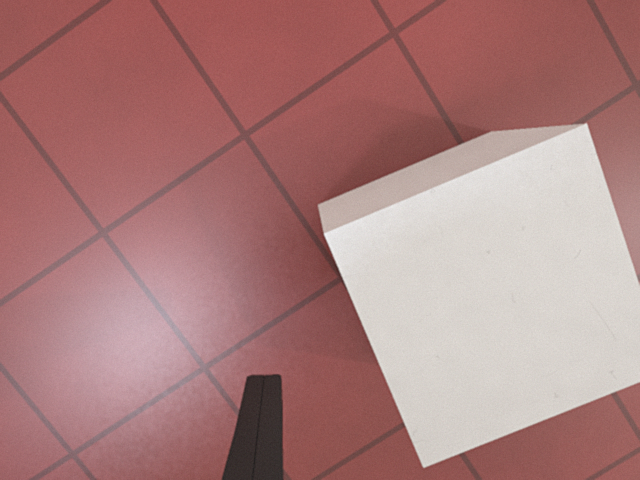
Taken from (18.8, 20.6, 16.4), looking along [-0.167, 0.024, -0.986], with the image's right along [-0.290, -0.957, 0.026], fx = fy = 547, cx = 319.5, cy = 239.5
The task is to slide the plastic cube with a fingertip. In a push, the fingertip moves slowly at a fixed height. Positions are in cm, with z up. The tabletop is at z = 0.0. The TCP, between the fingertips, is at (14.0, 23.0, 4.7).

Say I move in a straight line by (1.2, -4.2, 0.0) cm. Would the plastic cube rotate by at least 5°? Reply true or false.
true

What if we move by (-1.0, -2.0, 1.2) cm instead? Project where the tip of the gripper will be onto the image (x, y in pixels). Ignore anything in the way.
(368, 423)
